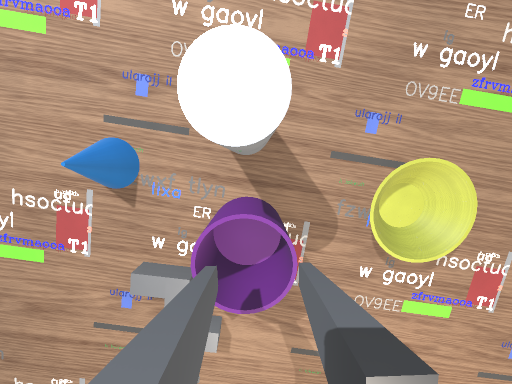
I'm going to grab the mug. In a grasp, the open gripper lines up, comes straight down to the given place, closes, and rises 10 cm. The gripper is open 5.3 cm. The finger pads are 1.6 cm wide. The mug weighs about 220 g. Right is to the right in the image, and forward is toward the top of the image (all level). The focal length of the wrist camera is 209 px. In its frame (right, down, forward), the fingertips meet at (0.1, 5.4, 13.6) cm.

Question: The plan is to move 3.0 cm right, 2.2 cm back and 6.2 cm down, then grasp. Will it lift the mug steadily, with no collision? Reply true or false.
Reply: true

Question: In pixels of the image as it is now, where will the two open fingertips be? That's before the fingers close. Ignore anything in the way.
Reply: (260, 262) and (315, 260)

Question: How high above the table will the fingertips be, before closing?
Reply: 4.7 cm

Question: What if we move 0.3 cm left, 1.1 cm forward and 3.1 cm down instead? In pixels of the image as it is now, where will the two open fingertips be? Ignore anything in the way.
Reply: (220, 242) and (286, 239)
